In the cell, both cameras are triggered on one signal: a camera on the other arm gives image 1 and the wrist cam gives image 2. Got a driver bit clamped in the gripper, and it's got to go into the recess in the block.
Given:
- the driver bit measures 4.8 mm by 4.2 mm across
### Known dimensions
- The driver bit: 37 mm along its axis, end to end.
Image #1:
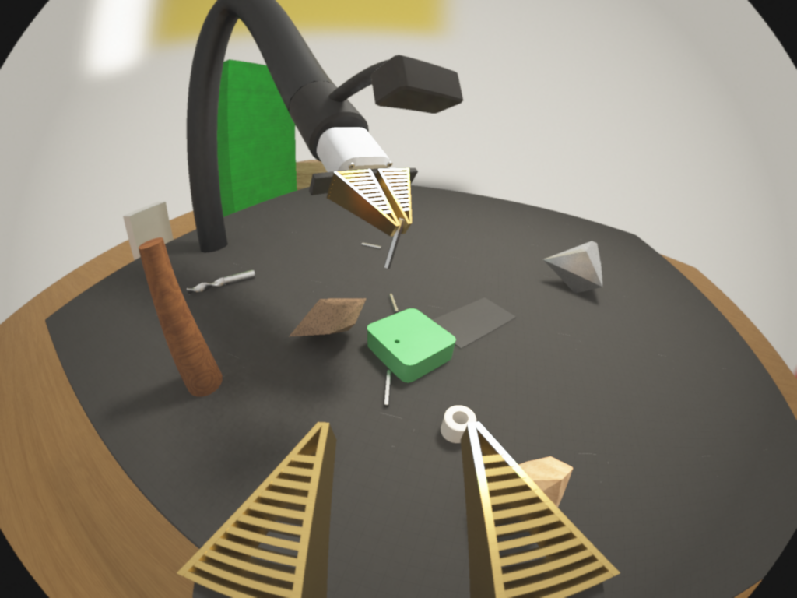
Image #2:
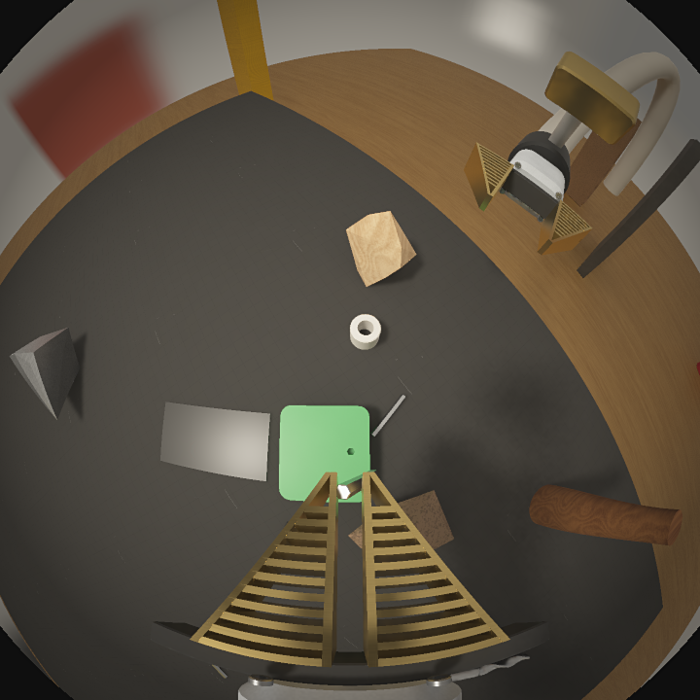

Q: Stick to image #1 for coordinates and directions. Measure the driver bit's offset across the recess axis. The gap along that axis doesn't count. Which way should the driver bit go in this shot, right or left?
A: It should go right.

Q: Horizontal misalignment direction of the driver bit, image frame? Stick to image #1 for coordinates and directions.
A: left

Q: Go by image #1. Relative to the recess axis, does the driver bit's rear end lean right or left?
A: Right

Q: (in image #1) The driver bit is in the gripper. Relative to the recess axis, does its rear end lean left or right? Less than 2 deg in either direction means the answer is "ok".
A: Right

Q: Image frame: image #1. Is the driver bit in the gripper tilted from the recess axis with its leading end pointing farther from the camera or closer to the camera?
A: Closer

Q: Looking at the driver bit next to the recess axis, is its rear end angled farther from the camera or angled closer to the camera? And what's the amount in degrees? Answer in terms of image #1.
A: Farther, 11 deg

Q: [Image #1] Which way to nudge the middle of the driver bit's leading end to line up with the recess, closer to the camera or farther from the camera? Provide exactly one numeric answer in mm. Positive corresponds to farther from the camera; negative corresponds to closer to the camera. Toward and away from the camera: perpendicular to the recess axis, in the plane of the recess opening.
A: +0.3

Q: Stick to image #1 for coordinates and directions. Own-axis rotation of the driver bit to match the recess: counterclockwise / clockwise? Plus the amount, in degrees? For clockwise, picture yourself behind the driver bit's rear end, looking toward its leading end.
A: Can't tell exactly from this view: somewhere between 21 deg clockwise and 11 deg counterclockwise. A closer look or another angle would help.
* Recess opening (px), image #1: [397, 341]
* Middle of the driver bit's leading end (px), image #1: [386, 267]
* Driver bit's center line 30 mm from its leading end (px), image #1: [399, 228]
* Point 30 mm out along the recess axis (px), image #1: [399, 312]
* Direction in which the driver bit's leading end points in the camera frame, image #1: [-0.29, 0.90, 0.33]
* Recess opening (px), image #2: [350, 451]
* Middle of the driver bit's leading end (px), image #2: [373, 475]
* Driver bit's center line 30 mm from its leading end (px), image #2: [349, 488]
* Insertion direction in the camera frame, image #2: [0.00, 0.31, 0.95]
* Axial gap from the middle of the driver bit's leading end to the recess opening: 68.6 mm
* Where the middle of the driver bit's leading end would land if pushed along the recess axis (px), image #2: [364, 461]
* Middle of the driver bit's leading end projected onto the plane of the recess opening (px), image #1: [384, 341]

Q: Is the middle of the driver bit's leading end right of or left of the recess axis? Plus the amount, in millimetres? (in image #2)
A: Right, 8.7 mm
